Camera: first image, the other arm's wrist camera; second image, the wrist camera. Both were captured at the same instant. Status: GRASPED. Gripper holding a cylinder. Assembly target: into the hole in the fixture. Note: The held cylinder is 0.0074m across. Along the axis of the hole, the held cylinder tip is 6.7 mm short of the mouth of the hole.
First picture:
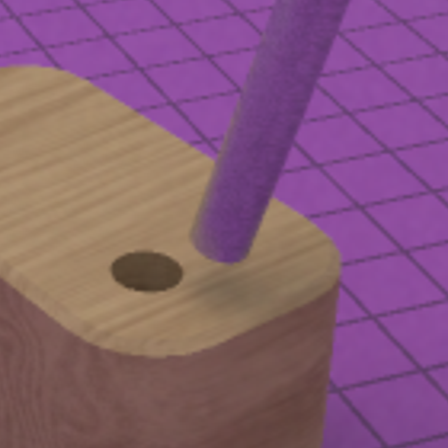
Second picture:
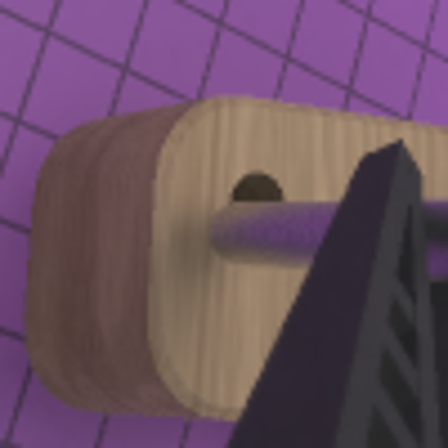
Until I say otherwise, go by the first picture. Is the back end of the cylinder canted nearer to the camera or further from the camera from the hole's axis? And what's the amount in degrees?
7 degrees nearer

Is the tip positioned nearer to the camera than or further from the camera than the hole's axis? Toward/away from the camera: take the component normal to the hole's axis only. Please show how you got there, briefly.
The first picture: tip at (218, 244), hole at (146, 271)
The second picture: tip at (237, 232), hole at (257, 207)
Let g be the gap along the axis, d the offset away from the first picture's camera, and s the offset to the right in the first picture
s ≈ 8.2 mm
In the first picture it looks 3.8 mm out along the axis: 0.83 g + 0.56 d - 0.01 s = 3.8
In the second picture it looks 2.6 mm across the axis (down is positive): 0.79 d + 0.61 s = 2.6
Solving: g = 6.7 mm, d = -3.0 mm
=> Nearer

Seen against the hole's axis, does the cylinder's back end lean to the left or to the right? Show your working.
Tip at (218, 244)
30 mm back along its center line: (296, 43)
If it were straight, that would be at (235, 17)
The difference has a component of 61.2 px to the right
At about 9.31 px/mm, that's 61.2 / 9.31 = 6.6 mm
Its back end leans asin(6.6 / 30) = 13° that way, so its tip points to the left
=> Right

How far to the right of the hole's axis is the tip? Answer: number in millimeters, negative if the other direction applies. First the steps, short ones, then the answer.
Tip at (218, 244), hole at (146, 271)
Gap along the axis ≈ 6.7 mm
Pushed straight in, it lands at (215, 291)
Its miss has a component of 69.3 px to the right
Scale that way ≈ 8.43 px/mm
Offset = 69.3 / 8.43 = 8.2 mm
=> 8.2
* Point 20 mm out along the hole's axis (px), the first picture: (154, 129)
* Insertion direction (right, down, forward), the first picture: [0.02, 0.88, 0.48]
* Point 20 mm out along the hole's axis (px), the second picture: (361, 197)
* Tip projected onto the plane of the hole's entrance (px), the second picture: (204, 235)
